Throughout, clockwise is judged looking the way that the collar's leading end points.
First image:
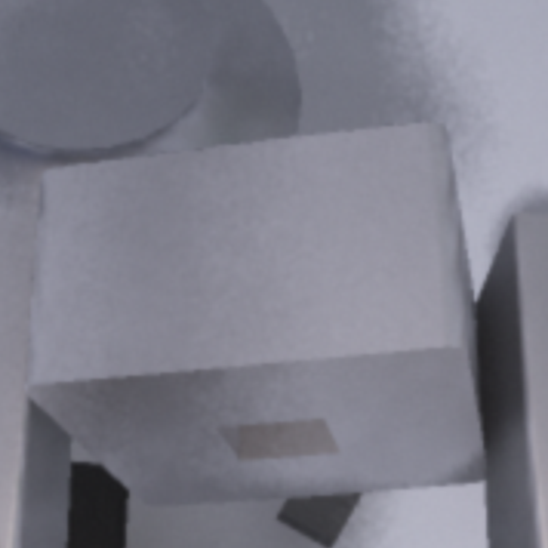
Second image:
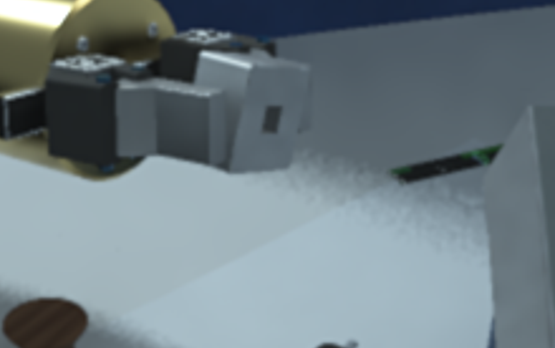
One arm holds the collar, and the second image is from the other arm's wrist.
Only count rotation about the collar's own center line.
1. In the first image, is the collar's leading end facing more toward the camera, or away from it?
Away

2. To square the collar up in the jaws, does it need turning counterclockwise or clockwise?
Clockwise
